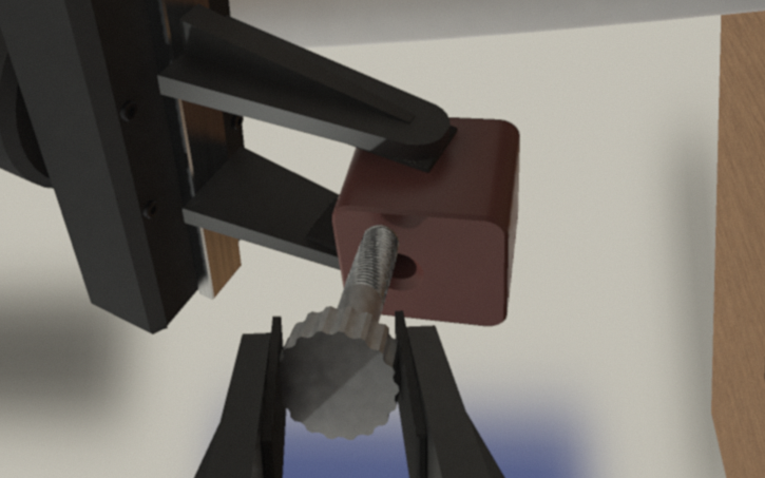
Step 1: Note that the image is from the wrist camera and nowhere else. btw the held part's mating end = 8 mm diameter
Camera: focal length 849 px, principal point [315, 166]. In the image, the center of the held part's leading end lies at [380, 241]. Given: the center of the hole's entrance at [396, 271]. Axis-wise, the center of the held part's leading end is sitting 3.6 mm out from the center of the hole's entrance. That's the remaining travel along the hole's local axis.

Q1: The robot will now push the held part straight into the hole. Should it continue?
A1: Not yet. Tilt the held part's tail end 21° to the far side, pivoting on its tip. Shift the held part 4.9 mm right and 12.0 mm to the far side. Then slide it straight in.
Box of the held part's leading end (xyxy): [362, 224, 399, 258]
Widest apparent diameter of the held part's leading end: 37 px
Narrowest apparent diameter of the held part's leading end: 33 px
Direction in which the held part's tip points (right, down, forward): [0.20, -0.33, 0.92]
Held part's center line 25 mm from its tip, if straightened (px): [355, 335]
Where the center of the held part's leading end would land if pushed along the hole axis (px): [384, 229]
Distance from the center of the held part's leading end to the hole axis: 12.9 mm
